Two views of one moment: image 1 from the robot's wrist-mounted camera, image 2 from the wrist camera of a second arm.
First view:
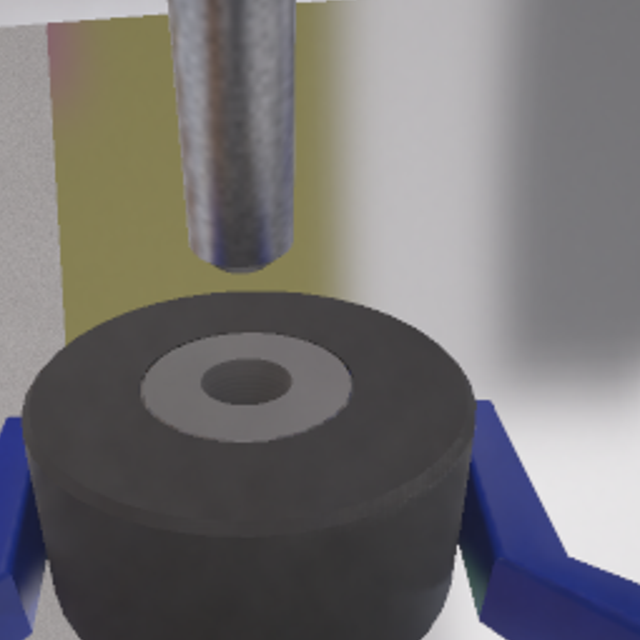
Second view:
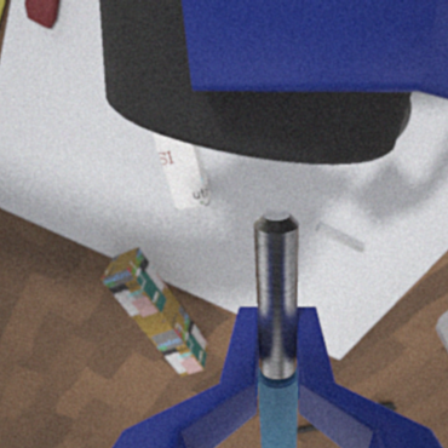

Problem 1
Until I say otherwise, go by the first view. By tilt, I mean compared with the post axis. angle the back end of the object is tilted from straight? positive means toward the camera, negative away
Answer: +10°
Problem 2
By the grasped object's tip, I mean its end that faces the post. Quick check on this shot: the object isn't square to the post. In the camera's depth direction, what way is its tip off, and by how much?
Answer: Away from the camera, 10°
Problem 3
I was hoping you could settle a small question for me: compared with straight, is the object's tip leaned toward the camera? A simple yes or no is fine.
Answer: No
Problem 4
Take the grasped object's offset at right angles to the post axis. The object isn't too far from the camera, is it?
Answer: Yes, it is.
